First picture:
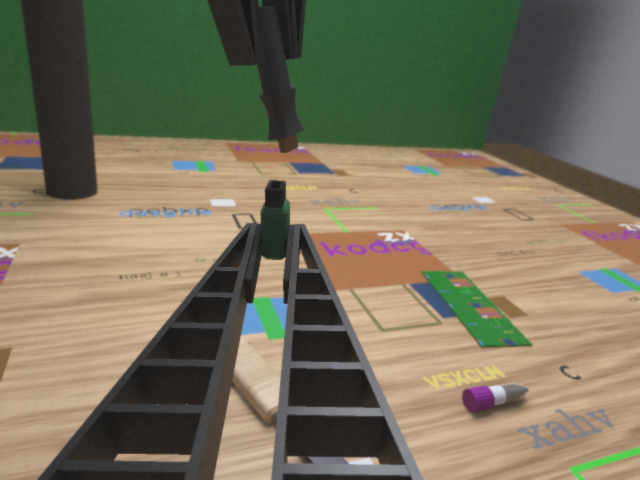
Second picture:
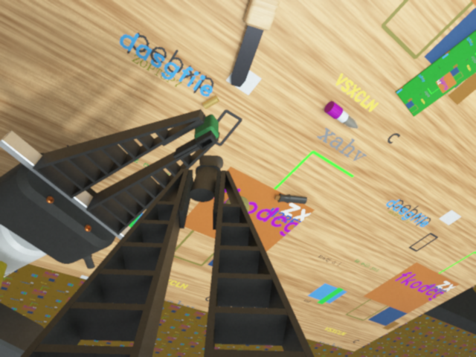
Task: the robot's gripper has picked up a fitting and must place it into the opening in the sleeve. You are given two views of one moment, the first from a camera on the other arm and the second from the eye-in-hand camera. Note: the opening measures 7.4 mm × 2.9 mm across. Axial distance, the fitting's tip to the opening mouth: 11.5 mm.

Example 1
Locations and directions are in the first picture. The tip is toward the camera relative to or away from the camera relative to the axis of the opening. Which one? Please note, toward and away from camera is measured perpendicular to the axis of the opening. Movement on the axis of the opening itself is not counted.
Away
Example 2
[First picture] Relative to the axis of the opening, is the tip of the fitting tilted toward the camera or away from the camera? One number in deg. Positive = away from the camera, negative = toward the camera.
-2.4
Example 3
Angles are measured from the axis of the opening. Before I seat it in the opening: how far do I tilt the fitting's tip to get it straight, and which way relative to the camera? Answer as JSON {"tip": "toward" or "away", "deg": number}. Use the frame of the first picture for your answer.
{"tip": "away", "deg": 2.4}
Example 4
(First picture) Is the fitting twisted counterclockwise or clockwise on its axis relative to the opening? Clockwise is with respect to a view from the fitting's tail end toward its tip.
Clockwise
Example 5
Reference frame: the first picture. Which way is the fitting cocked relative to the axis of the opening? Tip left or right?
Right
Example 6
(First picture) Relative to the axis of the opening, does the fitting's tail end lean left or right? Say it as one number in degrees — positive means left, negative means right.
12.0
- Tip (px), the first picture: [289, 150]
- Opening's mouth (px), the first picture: [275, 184]
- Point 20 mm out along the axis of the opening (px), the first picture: [275, 124]
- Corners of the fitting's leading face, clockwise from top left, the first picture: [280, 153], [293, 147], [299, 147], [286, 153]
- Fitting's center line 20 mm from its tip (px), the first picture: [276, 87]
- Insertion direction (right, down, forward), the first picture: [-0.03, 0.91, 0.42]
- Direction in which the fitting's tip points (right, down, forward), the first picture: [0.18, 0.90, 0.39]
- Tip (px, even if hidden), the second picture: [212, 158]
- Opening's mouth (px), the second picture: [206, 143]
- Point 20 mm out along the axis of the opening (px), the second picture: [205, 162]
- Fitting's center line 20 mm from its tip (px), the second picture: [207, 174]
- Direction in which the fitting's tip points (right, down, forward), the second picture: [0.05, -0.44, 0.90]
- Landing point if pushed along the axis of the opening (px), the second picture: [212, 147]
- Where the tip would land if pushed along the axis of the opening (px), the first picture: [289, 183]
